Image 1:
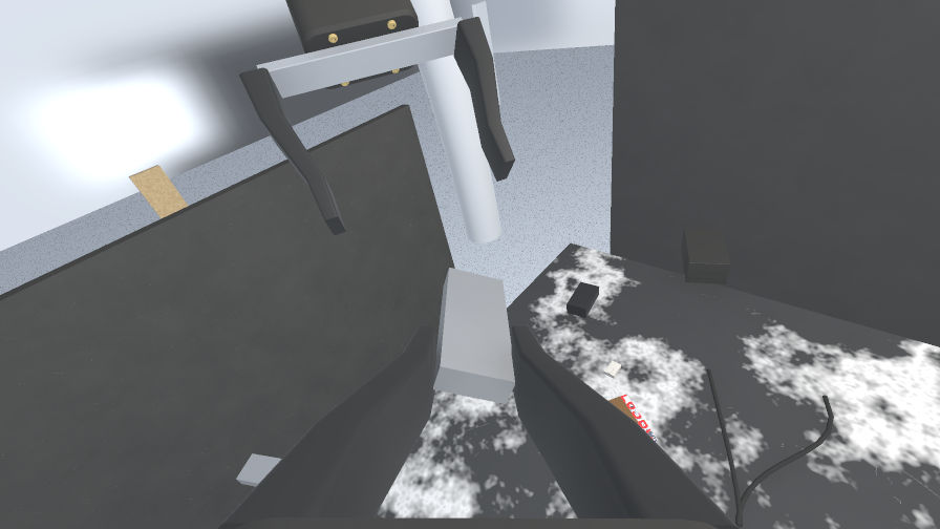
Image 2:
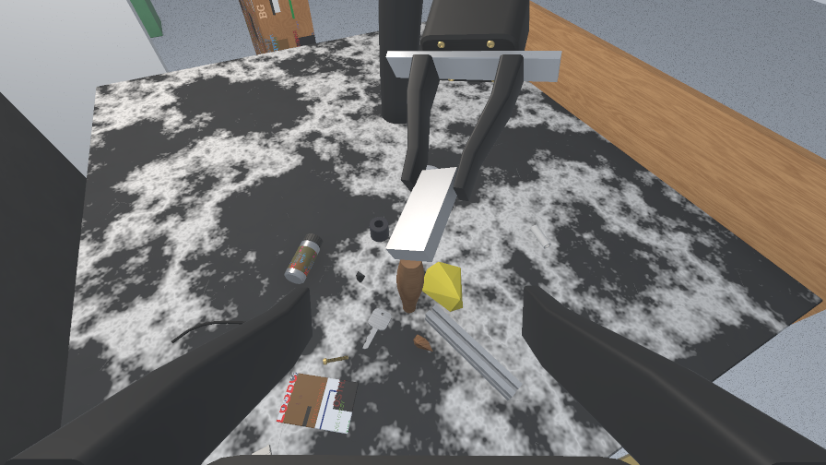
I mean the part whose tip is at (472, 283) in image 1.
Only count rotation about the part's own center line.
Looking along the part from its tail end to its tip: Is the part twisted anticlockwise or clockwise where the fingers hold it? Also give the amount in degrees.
clockwise, 17 deg
